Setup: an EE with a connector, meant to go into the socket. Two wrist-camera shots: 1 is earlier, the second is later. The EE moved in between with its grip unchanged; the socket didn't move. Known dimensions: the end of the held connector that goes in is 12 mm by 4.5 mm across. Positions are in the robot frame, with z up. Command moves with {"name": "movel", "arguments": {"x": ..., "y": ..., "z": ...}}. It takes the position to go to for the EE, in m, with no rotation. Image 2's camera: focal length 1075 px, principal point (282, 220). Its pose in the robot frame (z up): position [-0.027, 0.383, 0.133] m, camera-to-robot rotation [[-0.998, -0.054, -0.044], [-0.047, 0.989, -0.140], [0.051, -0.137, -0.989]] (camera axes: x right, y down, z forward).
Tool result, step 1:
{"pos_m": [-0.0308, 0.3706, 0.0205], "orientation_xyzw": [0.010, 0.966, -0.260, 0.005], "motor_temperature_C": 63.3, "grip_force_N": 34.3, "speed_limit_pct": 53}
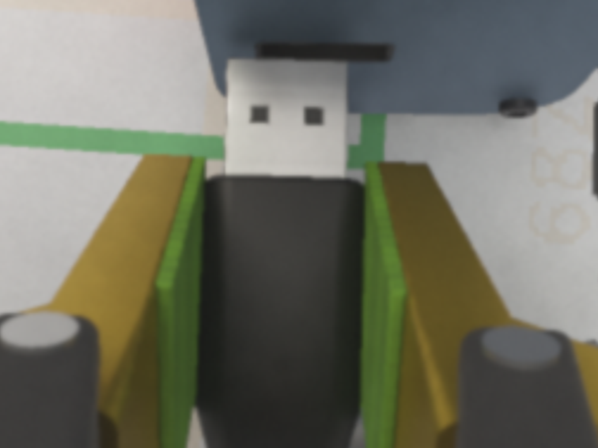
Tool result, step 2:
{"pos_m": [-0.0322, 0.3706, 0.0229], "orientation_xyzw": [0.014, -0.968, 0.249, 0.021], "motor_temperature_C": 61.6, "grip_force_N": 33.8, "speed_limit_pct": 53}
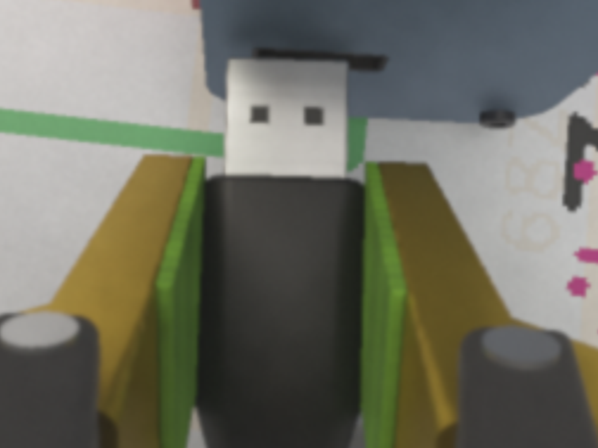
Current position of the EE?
[-0.0322, 0.3706, 0.0229]

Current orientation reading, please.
[0.014, -0.968, 0.249, 0.021]
